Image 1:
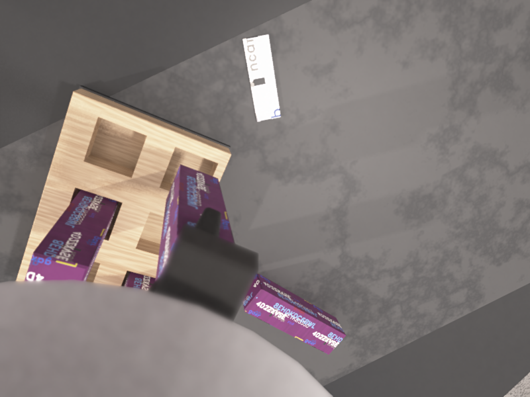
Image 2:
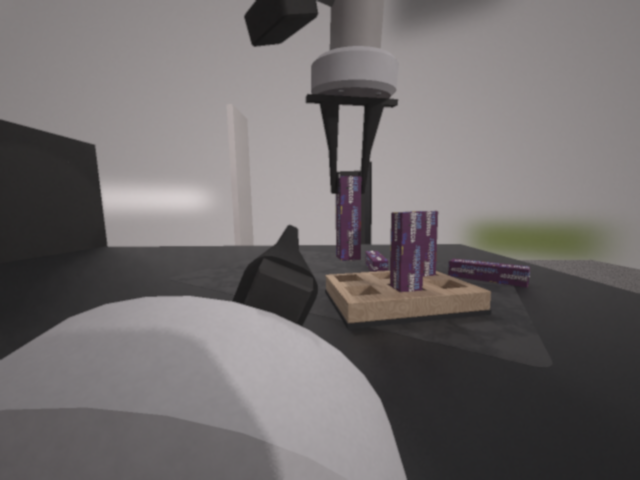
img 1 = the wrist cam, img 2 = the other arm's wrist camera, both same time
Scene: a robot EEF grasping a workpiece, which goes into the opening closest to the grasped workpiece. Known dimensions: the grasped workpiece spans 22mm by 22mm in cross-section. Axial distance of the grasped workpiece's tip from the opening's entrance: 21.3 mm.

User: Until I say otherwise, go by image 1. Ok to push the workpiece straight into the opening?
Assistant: Yes. It's lined up and straight, so guide it straight in.
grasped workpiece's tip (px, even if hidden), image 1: (192, 188)
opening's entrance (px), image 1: (189, 175)
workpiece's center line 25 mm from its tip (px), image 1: (192, 205)
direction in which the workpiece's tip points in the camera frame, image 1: [-0.19, -0.36, 0.91]
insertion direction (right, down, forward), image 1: [-0.19, -0.36, 0.91]
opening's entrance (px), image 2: (348, 277)
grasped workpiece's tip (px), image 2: (348, 258)
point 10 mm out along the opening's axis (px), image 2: (348, 269)
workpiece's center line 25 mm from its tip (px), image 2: (347, 236)
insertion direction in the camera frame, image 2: [0.02, 0.99, 0.12]
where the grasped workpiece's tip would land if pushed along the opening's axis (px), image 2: (348, 277)
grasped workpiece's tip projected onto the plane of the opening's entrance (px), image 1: (191, 176)
